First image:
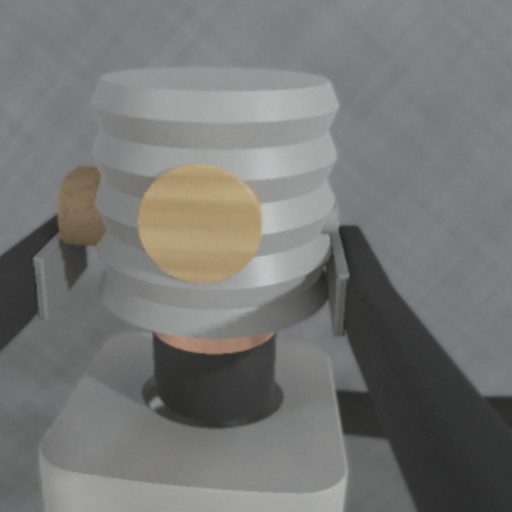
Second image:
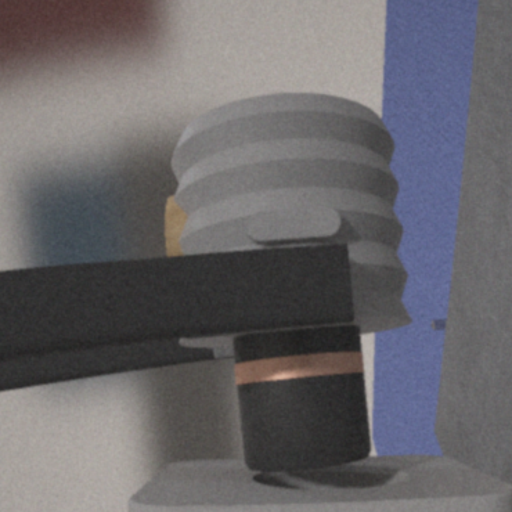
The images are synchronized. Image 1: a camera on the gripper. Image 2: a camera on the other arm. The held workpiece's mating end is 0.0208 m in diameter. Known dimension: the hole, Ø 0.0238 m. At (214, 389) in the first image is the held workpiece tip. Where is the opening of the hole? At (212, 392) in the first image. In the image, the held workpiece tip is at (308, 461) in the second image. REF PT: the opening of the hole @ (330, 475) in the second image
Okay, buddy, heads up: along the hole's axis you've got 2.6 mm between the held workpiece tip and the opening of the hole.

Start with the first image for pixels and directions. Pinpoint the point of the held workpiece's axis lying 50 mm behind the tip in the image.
(214, 108)
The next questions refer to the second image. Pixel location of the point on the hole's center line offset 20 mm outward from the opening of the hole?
(328, 354)
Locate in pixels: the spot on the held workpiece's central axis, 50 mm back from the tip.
(283, 164)
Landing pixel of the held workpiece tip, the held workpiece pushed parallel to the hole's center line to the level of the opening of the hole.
(309, 477)
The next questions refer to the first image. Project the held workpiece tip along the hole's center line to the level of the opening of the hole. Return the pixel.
(214, 402)
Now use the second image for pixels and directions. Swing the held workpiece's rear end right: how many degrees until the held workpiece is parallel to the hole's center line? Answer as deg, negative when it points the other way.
5
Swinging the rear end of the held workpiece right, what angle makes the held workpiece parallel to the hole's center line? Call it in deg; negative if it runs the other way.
5
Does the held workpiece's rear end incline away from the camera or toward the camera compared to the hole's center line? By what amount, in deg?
Away, 1°
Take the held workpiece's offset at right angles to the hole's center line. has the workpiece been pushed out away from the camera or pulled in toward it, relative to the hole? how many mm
pulled in toward the camera, 0.9 mm
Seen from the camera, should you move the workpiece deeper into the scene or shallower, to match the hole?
Deeper
